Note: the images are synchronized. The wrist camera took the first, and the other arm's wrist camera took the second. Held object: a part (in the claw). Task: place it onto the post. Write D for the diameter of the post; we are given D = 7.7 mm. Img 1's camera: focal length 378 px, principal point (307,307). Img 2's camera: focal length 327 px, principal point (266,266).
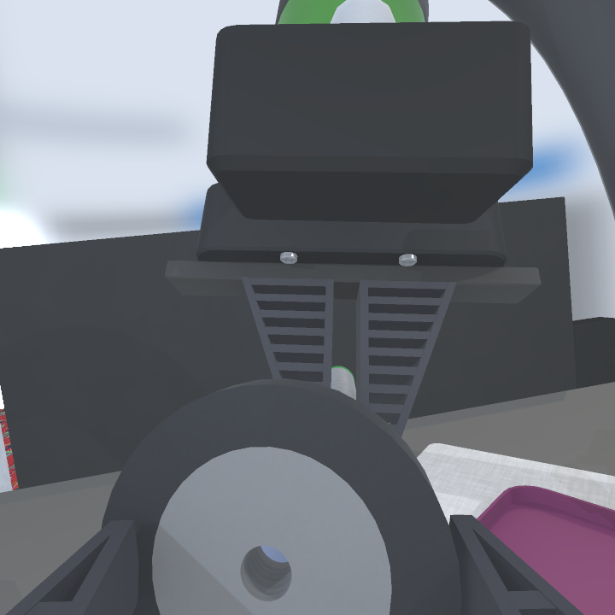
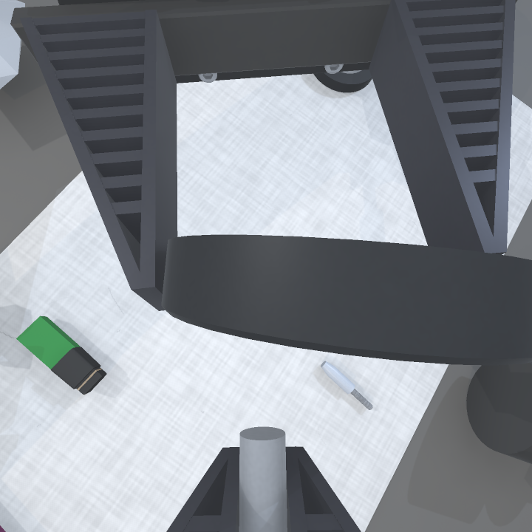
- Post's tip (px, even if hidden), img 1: (345,497)
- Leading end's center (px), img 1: (280,538)
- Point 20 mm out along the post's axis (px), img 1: (349,566)
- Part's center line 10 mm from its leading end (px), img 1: (265,573)
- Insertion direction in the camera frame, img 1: [0.06, -0.09, 0.99]
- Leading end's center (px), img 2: (333,319)
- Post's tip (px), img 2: (262,433)
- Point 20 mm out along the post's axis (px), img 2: (261,312)
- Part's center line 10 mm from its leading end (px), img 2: (338,260)
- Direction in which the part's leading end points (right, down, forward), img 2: [-0.09, 1.00, -0.03]
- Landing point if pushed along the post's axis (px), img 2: (339,438)
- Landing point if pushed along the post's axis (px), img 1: (291,481)
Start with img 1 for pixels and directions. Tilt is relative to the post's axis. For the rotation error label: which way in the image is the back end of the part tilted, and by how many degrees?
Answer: Left, 6°
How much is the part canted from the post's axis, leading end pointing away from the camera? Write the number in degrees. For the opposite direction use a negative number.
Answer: 10
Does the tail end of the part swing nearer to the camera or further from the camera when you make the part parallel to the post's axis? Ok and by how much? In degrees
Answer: Further, 10°
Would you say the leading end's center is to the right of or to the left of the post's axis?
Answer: Left
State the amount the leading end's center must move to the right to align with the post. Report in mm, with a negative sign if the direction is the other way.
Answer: 12.3
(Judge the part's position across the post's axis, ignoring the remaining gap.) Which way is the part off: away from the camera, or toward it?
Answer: toward
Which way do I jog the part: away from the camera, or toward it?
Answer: away
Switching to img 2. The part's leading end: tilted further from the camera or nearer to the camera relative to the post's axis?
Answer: Further
